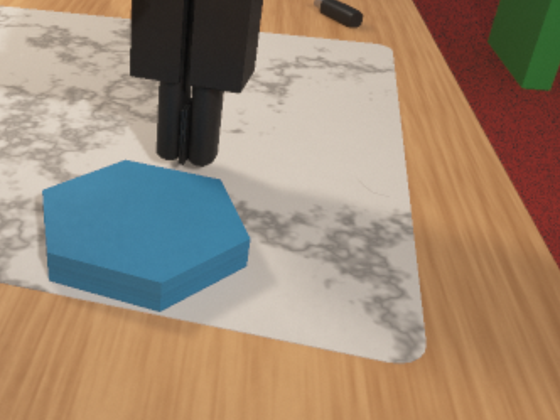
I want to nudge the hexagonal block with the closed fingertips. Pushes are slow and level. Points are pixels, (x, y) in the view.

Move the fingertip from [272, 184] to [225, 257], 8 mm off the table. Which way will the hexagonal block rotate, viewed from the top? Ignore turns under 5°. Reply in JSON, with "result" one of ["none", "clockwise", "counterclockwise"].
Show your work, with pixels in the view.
In the view, it goes mostly down.
The center of mass is at [140, 226].
The push's line passes right of the center of mass.
Pushing down, right of the center of mass, turns it clockwise.
Answer: {"result": "clockwise"}
